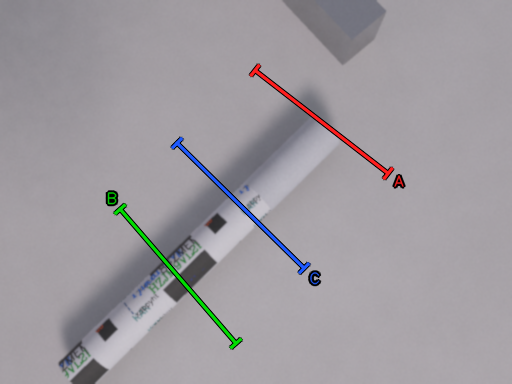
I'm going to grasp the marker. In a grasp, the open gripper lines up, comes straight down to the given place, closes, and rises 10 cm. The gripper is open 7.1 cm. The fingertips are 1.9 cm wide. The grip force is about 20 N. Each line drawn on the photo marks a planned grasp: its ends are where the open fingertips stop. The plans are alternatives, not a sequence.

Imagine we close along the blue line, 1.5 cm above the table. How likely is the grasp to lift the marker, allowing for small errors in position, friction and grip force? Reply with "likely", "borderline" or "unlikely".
unlikely

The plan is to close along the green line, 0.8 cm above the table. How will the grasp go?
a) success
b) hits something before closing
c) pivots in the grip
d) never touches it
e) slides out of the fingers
a
